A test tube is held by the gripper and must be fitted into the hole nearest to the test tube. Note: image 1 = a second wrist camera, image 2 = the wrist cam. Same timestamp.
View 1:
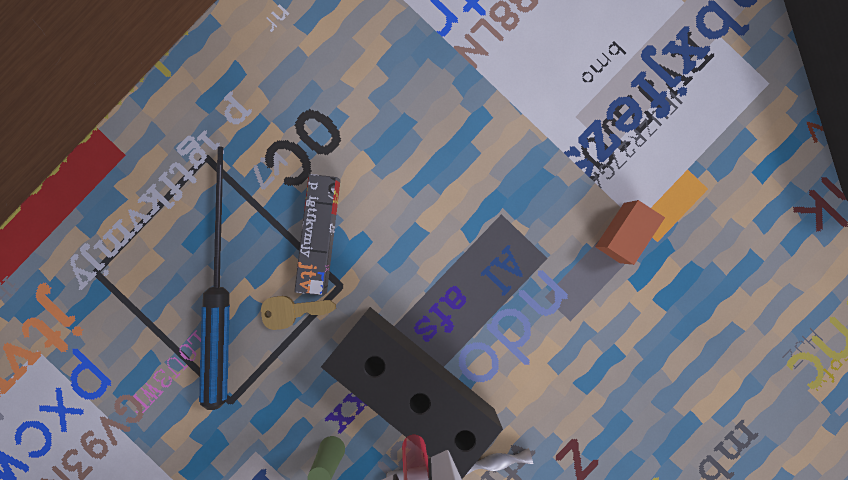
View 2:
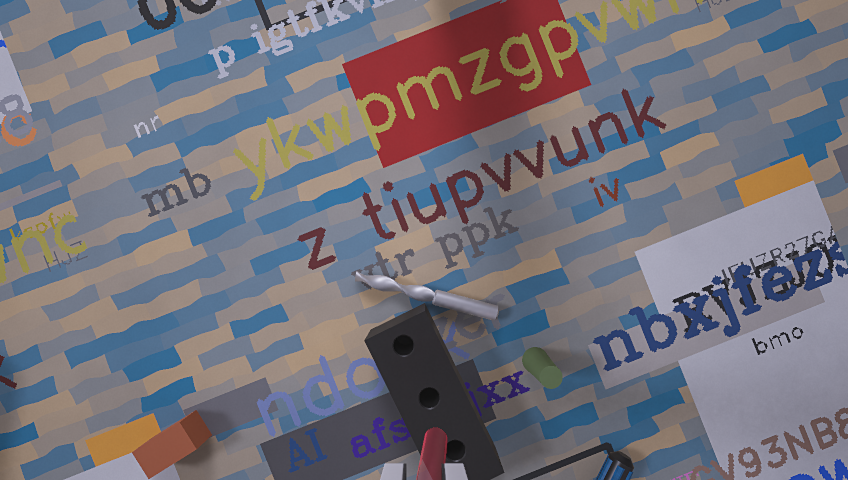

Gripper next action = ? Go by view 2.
Swing the test tube's rear end 6.1° right and 3.5° closer to the camera, pivoting on its tip. Shift the test tube 2.1 mm left. Then guide it straight in.
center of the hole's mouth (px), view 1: (419, 403)
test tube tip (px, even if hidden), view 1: (413, 445)
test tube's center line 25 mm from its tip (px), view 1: (416, 472)
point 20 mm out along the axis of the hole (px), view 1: (419, 420)
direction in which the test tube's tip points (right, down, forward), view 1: [-0.07, 0.10, 0.99]
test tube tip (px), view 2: (436, 437)
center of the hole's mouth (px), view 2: (429, 398)
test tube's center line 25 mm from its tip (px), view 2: (430, 475)
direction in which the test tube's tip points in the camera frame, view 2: [0.10, -0.07, 0.99]
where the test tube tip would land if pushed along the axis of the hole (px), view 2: (433, 398)
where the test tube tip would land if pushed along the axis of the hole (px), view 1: (415, 405)
